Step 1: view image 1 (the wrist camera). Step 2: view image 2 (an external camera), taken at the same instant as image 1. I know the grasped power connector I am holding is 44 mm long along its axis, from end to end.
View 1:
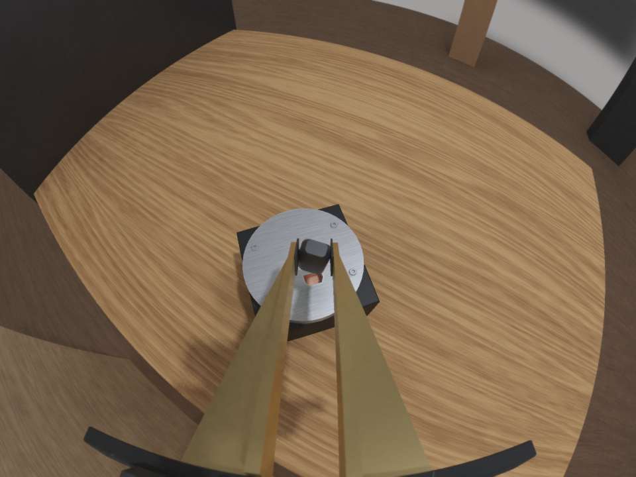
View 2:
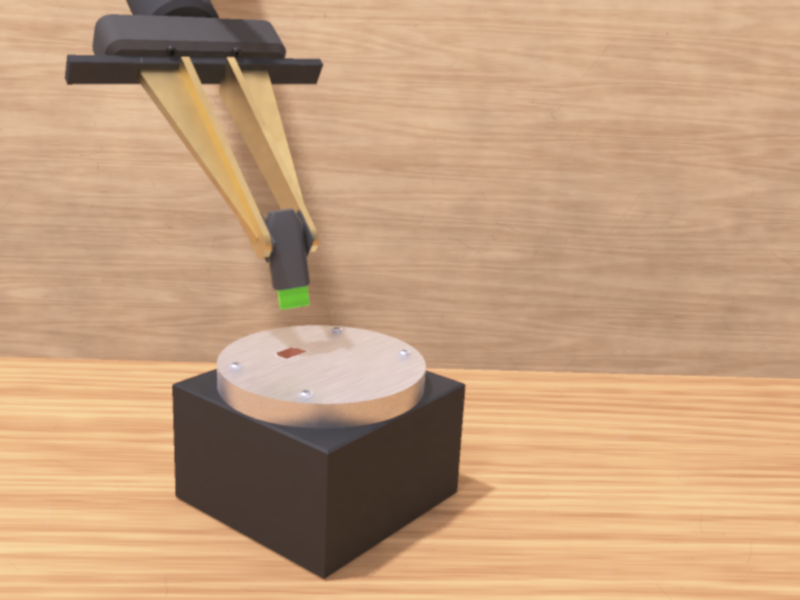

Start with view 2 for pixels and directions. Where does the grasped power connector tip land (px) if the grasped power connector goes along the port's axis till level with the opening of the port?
(293, 352)
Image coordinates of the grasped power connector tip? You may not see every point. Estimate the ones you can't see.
(294, 305)
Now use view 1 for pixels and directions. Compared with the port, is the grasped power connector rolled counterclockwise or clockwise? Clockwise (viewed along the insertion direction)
Clockwise
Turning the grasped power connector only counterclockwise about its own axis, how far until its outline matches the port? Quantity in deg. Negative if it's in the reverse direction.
+34
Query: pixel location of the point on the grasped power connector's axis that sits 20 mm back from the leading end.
(313, 259)
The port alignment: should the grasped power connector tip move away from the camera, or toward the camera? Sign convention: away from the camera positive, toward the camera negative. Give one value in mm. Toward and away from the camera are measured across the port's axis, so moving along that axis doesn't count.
-0.6
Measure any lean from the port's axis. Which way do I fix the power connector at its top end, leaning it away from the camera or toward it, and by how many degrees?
Away from the camera, 9°
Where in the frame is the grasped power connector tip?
(311, 266)
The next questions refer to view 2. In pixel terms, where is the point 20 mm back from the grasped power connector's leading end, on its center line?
(288, 262)
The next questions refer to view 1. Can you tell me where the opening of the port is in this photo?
(313, 278)
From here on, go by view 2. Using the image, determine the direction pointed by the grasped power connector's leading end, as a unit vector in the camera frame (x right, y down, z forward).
[0.11, 0.97, 0.23]
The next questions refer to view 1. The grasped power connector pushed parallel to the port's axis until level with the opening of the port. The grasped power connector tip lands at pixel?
(311, 277)
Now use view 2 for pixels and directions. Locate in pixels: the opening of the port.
(290, 352)
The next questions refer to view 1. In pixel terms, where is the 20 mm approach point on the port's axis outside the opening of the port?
(313, 268)
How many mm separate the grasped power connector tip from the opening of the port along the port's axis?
22.7 mm
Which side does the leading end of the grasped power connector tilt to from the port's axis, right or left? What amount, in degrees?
Left, 4°
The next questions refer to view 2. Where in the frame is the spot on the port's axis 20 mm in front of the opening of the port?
(290, 311)
